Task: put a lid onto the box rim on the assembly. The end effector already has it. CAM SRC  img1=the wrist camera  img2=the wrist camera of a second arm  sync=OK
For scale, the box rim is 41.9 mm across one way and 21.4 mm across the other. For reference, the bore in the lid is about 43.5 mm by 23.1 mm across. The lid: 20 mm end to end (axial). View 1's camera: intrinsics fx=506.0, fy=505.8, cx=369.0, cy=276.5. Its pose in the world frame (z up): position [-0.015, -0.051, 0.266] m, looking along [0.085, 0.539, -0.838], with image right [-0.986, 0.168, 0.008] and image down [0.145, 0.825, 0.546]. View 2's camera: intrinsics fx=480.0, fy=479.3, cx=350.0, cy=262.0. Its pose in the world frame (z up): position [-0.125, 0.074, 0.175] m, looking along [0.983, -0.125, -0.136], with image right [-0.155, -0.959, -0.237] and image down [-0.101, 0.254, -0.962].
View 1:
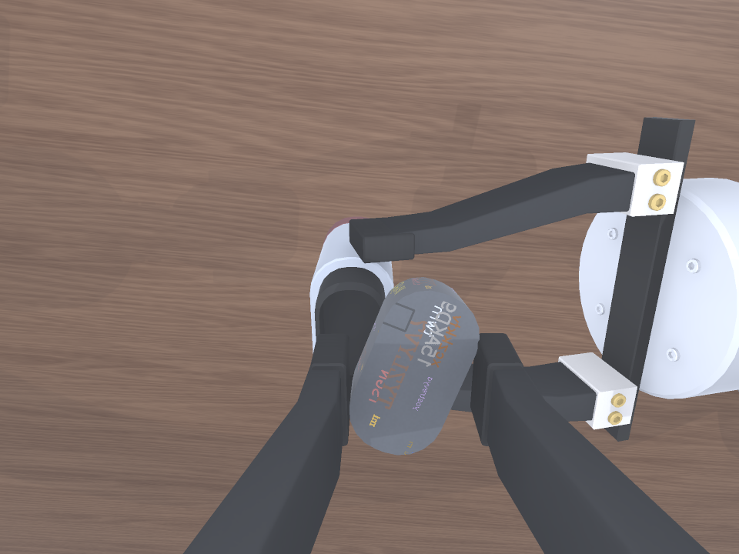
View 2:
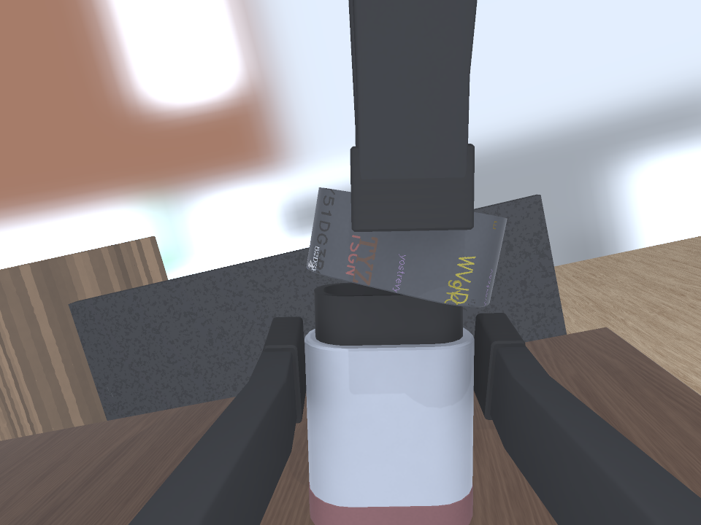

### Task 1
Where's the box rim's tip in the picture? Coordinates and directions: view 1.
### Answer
[351, 345]

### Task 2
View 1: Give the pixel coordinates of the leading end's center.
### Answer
[408, 350]

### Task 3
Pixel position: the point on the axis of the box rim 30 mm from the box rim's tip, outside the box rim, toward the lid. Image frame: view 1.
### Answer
[345, 402]

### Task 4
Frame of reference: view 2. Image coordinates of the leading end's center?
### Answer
[394, 283]

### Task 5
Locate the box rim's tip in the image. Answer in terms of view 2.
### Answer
[387, 288]

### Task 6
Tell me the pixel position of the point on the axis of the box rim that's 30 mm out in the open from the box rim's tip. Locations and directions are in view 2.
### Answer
[386, 181]

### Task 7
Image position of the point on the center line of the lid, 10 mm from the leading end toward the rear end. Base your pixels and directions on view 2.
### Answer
[401, 244]

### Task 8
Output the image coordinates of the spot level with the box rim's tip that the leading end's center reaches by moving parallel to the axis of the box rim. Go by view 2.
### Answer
[394, 300]

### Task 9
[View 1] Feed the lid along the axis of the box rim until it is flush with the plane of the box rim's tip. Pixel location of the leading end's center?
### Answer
[407, 344]

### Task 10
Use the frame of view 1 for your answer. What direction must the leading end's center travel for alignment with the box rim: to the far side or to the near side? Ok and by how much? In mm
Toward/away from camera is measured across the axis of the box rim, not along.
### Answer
0 mm

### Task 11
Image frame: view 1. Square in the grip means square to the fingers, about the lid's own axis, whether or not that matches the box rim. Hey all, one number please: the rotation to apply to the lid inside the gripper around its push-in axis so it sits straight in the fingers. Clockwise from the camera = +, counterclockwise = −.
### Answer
-22°

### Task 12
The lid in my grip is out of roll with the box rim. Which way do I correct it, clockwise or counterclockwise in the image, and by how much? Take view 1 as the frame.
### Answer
Counterclockwise, by 22°.

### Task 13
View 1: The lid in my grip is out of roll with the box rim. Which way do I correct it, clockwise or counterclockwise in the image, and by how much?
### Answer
Counterclockwise, by 22°.

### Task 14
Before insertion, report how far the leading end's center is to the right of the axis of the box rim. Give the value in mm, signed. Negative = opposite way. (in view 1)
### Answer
17

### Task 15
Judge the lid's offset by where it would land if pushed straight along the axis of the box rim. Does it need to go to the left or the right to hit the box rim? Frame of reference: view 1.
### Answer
left

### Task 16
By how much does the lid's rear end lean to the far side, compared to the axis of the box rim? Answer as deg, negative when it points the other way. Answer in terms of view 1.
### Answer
-11
